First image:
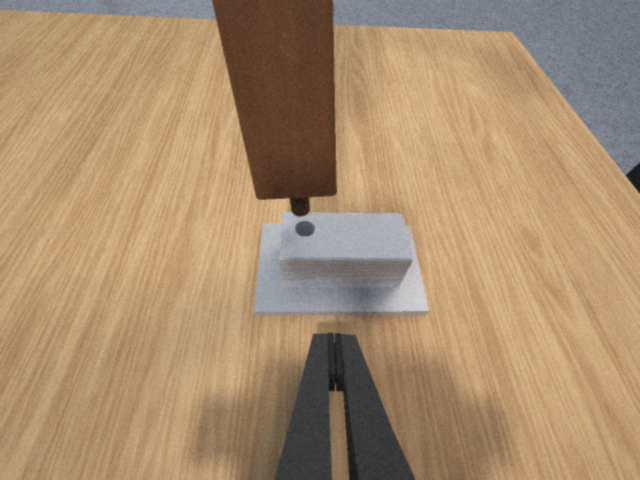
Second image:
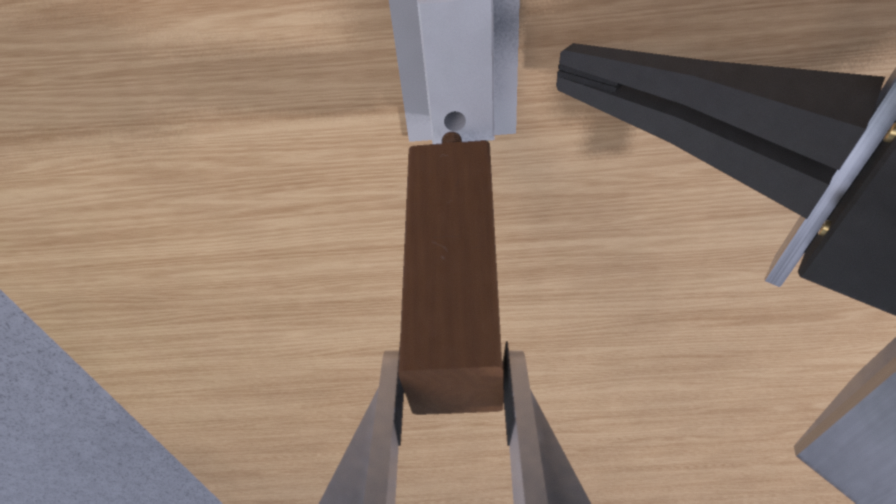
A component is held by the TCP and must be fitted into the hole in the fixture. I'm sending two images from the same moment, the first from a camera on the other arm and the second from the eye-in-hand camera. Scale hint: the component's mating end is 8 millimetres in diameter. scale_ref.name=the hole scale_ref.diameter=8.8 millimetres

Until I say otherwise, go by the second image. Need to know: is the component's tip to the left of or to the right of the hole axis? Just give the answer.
Left

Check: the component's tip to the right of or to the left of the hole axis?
Left

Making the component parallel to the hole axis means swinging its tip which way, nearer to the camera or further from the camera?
Further

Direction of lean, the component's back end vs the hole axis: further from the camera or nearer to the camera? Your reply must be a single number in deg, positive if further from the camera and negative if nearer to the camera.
+4

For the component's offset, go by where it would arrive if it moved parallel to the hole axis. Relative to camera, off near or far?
Far

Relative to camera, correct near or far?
Near

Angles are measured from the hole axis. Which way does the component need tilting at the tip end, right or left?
Left

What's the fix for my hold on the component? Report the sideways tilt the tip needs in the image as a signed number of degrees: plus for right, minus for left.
-2°
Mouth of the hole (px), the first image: (305, 228)
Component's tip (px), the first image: (300, 210)
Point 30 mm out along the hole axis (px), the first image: (305, 178)
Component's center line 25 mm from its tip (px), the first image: (295, 162)
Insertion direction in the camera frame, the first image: [-0.05, 0.58, 0.81]
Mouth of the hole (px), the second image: (454, 121)
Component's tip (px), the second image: (451, 139)
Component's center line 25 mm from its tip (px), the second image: (452, 181)
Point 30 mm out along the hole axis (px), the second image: (457, 163)
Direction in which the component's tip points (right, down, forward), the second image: [0.00, -0.75, 0.67]
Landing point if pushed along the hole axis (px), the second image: (451, 125)
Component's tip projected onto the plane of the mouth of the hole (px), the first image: (300, 225)
